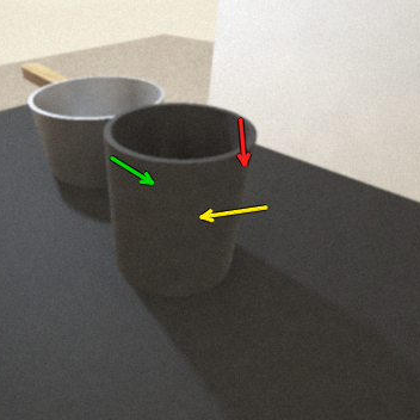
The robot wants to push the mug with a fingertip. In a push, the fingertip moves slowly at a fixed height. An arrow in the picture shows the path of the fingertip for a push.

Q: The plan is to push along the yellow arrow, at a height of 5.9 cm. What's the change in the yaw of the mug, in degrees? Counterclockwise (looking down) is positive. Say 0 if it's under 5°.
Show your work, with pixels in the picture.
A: The push goes from (265, 207) to (202, 217).
In the picture, it goes mostly left.
The center of mass is at (172, 201). Projected to the push's height, it's at (173, 174).
The push's line passes below the center of mass.
Pushing left, below the center of mass, turns it clockwise.
Answer: -28
